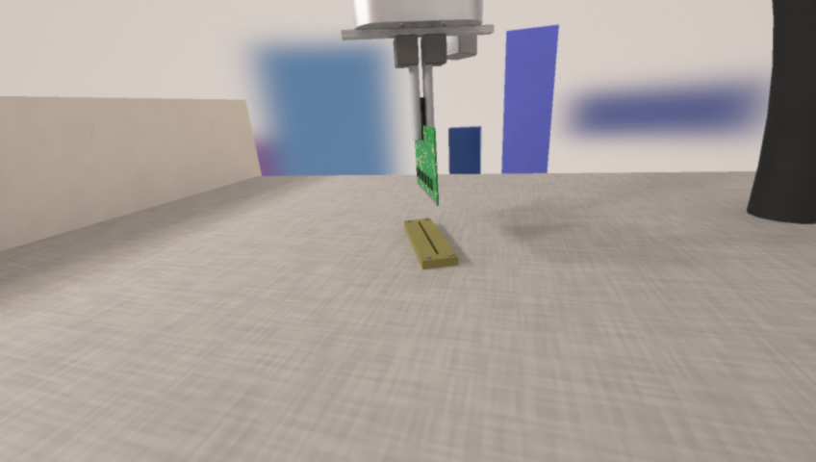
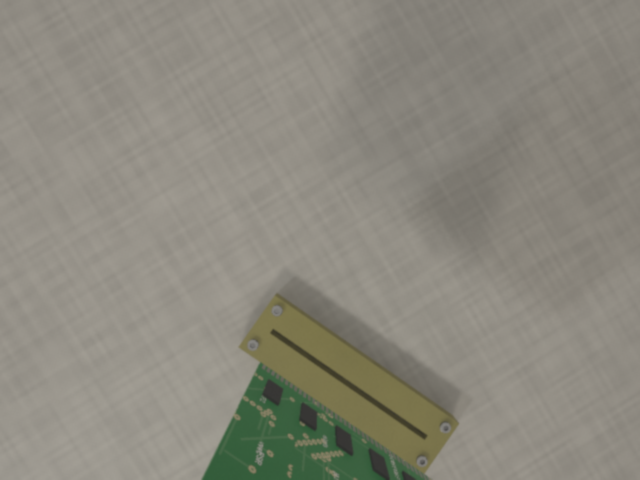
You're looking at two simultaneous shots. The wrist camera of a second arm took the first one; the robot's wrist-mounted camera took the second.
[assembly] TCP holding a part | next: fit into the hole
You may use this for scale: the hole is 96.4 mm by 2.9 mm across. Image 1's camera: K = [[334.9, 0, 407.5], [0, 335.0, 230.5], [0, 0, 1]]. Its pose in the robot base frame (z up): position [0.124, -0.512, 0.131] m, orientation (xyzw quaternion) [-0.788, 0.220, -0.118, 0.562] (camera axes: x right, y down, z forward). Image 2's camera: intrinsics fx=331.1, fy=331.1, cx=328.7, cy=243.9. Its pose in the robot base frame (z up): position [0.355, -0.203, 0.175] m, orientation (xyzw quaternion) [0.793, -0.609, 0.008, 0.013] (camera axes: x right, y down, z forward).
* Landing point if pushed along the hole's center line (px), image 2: [352, 383]
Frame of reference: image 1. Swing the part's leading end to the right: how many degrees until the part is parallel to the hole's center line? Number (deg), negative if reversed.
-1
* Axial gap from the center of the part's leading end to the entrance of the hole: 0.0445 m
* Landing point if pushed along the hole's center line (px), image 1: [428, 236]
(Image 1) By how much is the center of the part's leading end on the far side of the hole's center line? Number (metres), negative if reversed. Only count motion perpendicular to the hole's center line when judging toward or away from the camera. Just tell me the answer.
-0.0007
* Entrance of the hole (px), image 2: [349, 384]
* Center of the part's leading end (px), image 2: [364, 435]
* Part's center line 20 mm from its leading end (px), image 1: [425, 173]
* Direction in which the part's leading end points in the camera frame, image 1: [0.08, 0.94, 0.34]
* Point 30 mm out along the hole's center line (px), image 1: [425, 207]
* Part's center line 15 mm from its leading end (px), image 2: [370, 462]
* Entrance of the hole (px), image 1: [427, 235]
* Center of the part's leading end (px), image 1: [426, 193]
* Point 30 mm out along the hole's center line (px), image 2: [356, 416]
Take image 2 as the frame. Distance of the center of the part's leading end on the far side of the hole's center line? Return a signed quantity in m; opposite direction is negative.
-0.0002
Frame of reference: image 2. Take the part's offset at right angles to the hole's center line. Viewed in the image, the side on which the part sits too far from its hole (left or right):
Right
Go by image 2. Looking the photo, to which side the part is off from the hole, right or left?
Right
